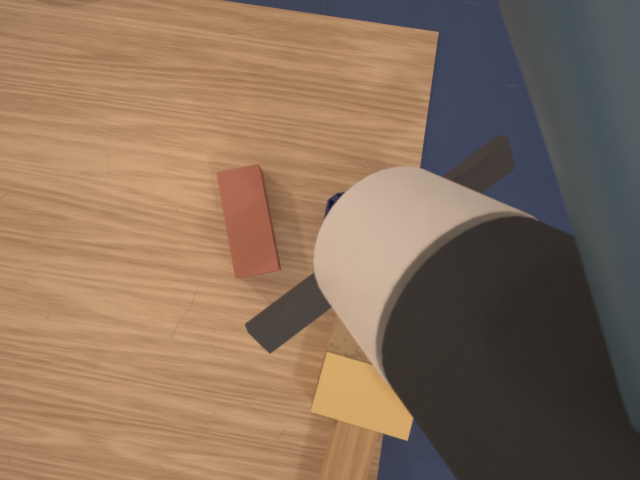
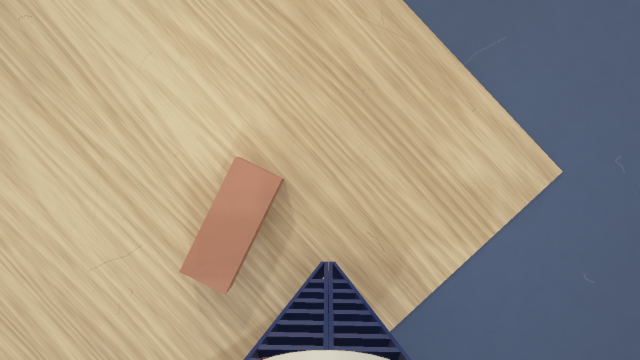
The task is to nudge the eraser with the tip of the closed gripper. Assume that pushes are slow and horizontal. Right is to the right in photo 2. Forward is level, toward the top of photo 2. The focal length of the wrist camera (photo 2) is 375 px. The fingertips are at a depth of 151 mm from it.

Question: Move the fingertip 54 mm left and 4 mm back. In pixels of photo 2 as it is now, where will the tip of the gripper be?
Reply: (194, 277)

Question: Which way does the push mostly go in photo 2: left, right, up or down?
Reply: left

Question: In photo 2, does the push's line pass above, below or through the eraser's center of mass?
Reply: Below it

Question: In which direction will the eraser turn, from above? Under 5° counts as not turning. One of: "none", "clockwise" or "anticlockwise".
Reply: clockwise

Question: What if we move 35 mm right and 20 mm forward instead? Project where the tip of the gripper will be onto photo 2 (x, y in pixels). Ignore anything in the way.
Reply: (415, 218)

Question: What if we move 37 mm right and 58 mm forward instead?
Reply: (419, 125)

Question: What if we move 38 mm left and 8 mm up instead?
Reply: (230, 273)
